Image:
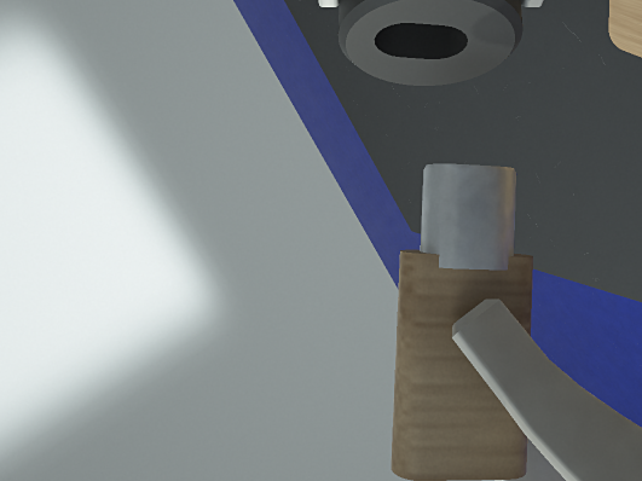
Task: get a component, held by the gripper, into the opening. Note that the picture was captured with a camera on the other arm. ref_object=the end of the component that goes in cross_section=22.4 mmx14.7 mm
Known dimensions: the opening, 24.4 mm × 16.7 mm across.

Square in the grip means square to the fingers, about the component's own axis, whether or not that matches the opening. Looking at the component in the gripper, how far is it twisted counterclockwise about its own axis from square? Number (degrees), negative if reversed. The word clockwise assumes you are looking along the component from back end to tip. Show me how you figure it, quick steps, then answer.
Across its tip, its midline runs from (427, 164) to (511, 169)
Square in the fingers, that would run from (427, 164) to (511, 169)
So it's rolled about 0°
Final answer: 0

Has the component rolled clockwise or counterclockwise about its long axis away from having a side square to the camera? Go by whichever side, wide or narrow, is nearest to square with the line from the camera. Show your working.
Across its tip, its midline runs from (427, 164) to (511, 169)
Square to the camera, that would run from (426, 165) to (514, 168)
So it's rolled about 16° clockwise
Final answer: Clockwise

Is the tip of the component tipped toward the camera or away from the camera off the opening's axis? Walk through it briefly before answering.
If it were straight, the component would be seen about 71° from end-on
It's seen about 86° from end-on
Its back end leans 86 - 71 = 15° away from the camera, so its tip points toward the camera
Final answer: Toward

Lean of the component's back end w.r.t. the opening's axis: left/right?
Left

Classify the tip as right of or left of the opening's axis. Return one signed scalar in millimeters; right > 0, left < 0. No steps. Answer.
11.2

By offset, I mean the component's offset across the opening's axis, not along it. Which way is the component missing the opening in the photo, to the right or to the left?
It's missing it to the right.

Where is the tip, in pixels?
(469, 167)

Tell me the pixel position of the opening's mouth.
(421, 42)

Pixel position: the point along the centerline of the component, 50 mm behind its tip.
(462, 377)

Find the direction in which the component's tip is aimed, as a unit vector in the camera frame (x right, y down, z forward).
[0.04, -1.00, 0.05]

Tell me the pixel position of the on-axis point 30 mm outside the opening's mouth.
(422, 150)

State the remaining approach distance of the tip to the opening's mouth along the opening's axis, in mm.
34.6 mm

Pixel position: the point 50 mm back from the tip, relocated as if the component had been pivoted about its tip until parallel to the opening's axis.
(479, 387)

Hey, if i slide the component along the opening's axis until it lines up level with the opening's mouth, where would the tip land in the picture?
(464, 41)

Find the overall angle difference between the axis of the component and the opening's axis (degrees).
15°
